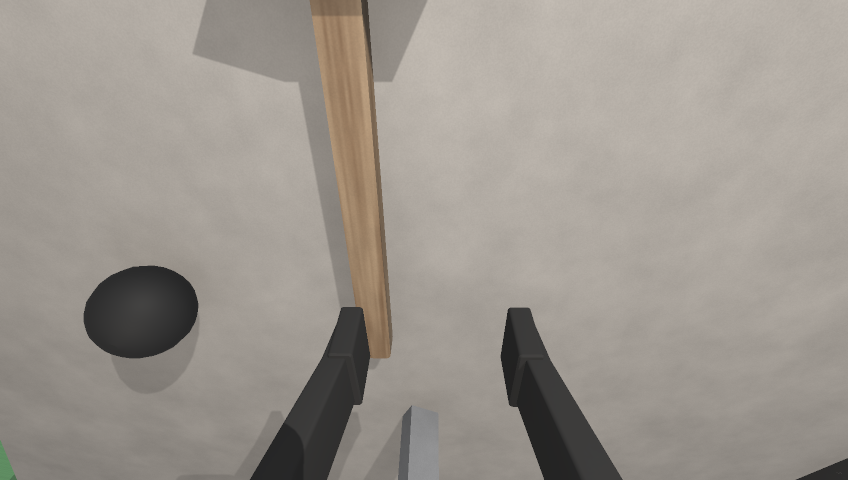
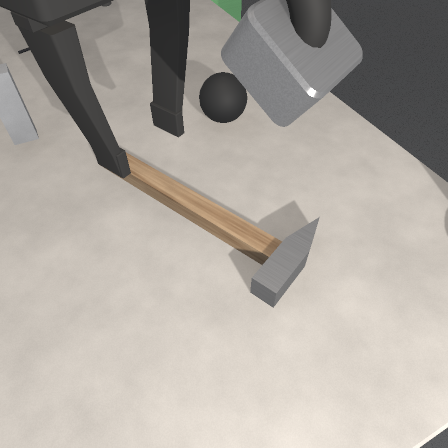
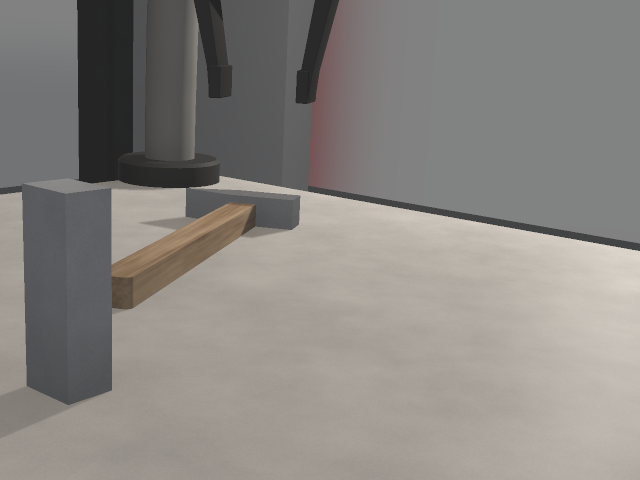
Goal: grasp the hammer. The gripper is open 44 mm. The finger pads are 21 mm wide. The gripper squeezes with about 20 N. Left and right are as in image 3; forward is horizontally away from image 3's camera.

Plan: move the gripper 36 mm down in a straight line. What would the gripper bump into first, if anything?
Nothing
